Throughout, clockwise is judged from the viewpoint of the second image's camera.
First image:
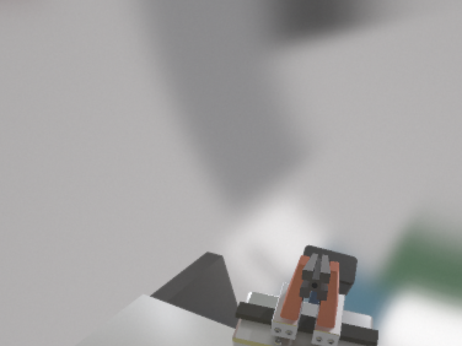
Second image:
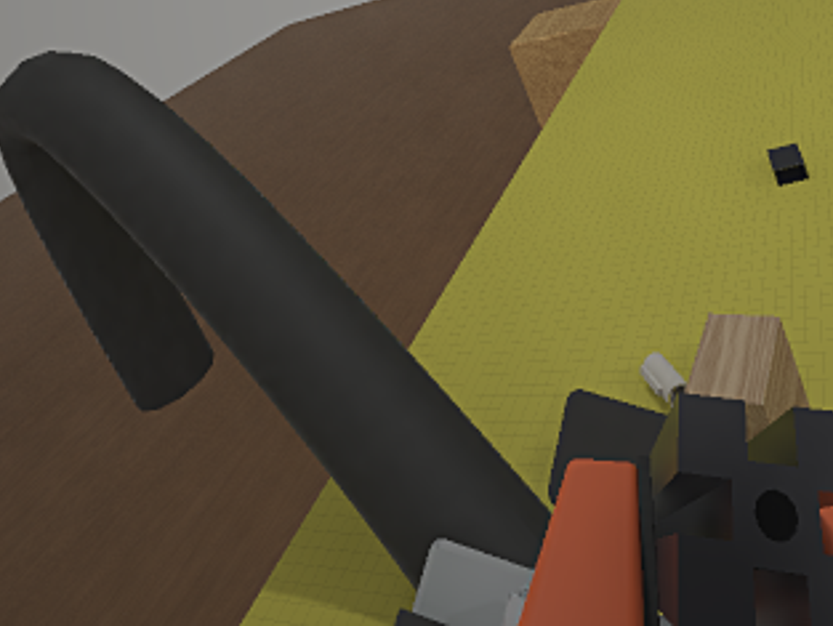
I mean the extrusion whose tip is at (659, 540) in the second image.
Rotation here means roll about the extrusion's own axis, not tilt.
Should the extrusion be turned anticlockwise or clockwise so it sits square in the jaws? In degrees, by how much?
3.2° anticlockwise
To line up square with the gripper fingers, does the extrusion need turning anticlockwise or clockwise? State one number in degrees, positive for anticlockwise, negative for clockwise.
3.2
